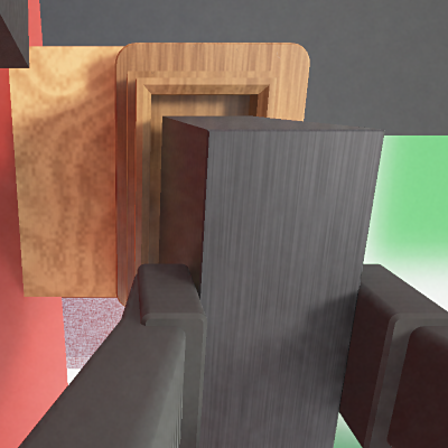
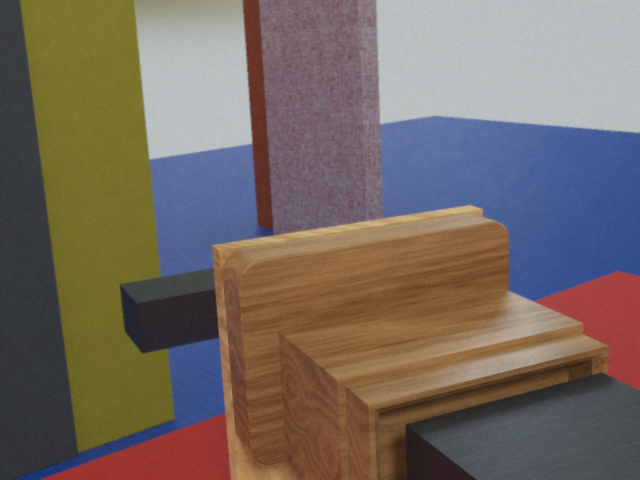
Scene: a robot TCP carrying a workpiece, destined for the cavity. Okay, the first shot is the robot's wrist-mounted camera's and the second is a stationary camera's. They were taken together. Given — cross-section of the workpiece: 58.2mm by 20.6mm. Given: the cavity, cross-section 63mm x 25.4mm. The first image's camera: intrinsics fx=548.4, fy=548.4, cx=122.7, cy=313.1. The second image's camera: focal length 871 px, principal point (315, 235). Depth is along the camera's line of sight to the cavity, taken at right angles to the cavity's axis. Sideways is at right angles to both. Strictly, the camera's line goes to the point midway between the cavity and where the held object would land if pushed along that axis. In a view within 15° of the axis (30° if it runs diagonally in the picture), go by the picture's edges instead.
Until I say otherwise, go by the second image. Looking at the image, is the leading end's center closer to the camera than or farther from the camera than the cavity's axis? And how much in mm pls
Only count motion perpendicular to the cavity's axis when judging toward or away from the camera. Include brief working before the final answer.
The second image: leading end at (508, 435), cavity at (496, 434)
The first image: leading end at (200, 238), cavity at (199, 227)
Let g be the gap along the axis, d the offset away from the second image's camera, and s the offset downward in the second image
s ≈ -1.6 mm
In the second image it looks 2.5 mm out along the axis: 0.69 g + 0.73 d = 2.5
In the first image it looks -1.3 mm across the axis (right is positive): -0.97 d - 0.25 s = -1.3
Solving: g = 1.8 mm, d = 1.8 mm
=> Farther, 1.8 mm
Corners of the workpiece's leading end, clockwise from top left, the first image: (162, 115), (250, 115), (232, 343), (156, 343)
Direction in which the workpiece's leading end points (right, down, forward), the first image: [-0.01, -0.36, 0.93]
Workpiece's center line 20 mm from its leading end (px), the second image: (561, 470)
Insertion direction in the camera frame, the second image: [-0.41, -0.21, 0.89]
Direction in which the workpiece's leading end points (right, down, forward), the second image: [-0.41, -0.20, 0.89]
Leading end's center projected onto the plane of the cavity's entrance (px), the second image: (504, 432)
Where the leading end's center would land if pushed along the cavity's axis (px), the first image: (199, 236)
